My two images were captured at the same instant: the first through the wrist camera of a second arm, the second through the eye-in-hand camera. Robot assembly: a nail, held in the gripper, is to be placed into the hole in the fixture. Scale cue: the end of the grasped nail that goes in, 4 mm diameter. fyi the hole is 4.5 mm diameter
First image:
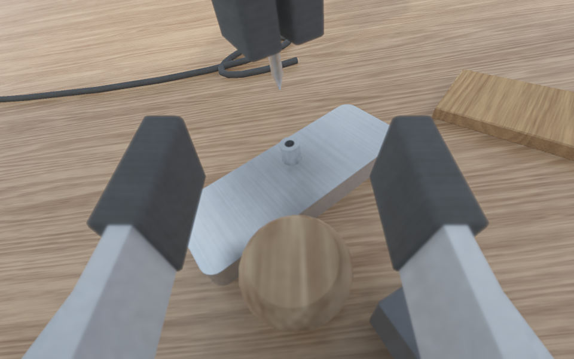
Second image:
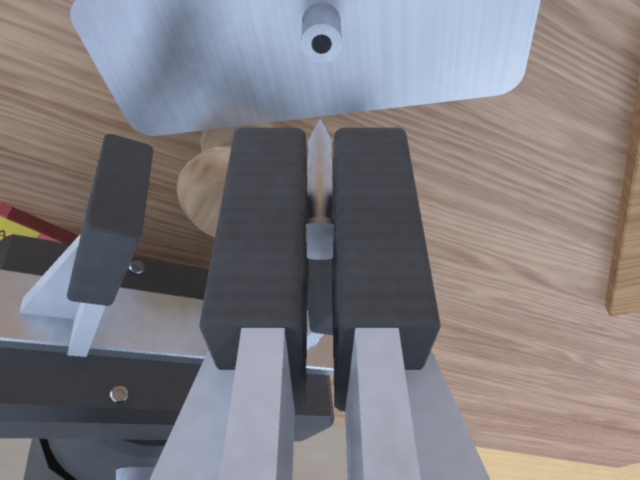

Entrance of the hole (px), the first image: [289, 143]
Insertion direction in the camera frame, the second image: [0.00, -0.78, 0.62]
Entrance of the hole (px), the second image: [321, 44]
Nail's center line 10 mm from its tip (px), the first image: [275, 62]
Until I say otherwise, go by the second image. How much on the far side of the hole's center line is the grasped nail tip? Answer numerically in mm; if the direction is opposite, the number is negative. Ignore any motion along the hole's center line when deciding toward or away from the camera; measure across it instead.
0.0
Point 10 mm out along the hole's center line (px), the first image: [286, 125]
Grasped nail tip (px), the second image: [320, 120]
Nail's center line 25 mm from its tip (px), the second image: [320, 225]
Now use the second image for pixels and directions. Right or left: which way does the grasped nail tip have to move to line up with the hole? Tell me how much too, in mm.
Right, 0.3 mm
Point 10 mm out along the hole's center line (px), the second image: [321, 69]
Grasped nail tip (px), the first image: [279, 89]
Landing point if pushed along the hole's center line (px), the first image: [288, 143]
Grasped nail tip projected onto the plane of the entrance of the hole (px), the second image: [320, 44]
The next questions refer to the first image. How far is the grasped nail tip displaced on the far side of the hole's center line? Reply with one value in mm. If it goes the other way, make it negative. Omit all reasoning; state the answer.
-0.2
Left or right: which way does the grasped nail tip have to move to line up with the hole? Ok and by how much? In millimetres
Right, 0.3 mm
